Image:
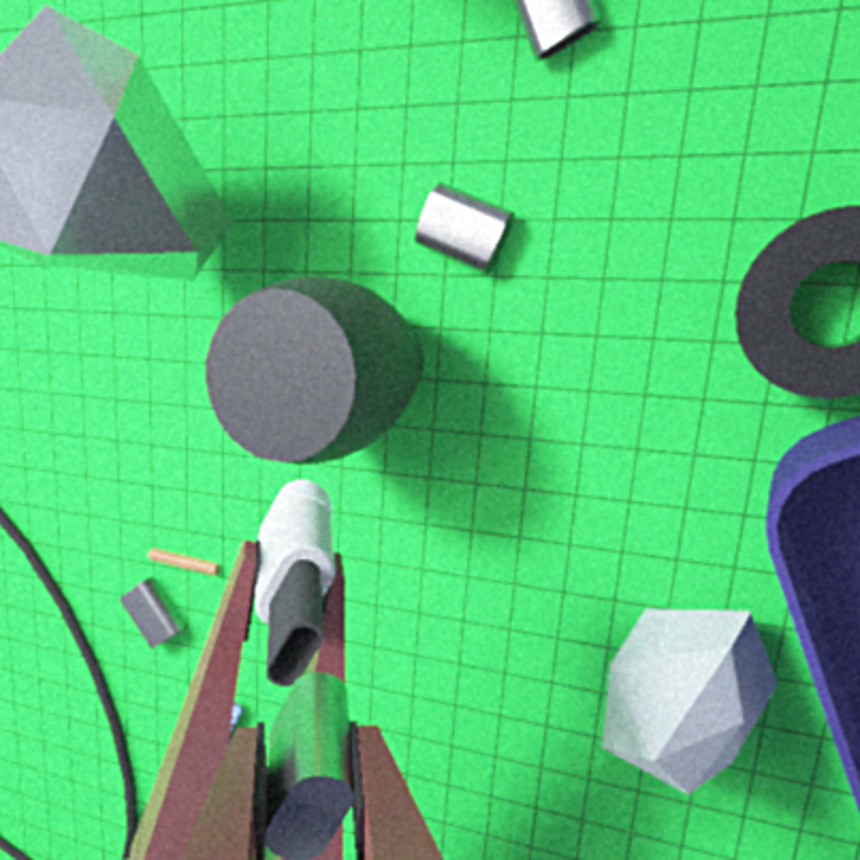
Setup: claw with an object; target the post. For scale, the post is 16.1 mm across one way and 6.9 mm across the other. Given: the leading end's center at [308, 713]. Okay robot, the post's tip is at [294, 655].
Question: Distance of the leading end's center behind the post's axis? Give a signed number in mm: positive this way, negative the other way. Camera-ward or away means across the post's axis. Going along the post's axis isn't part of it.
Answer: -0.3
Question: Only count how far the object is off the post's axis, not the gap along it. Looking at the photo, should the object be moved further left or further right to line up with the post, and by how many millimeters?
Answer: Further left, 2.5 mm
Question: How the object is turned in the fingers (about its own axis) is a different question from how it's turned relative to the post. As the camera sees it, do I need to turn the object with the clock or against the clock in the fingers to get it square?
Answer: against
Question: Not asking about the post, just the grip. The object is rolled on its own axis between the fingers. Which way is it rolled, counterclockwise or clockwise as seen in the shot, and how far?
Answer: Clockwise, 24°
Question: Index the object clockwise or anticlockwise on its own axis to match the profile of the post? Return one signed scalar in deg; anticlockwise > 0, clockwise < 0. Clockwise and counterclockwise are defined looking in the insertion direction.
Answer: -4
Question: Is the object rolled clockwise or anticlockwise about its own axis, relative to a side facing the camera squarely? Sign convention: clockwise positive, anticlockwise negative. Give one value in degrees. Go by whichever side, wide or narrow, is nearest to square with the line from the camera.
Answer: 23
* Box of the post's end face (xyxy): [265, 622, 323, 687]
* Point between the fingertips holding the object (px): [307, 750]
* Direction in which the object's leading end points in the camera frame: [0.02, -0.55, 0.83]
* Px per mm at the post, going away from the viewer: 4.3
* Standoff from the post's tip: 18.1 mm
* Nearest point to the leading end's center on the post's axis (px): [293, 714]
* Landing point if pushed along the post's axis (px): [307, 654]
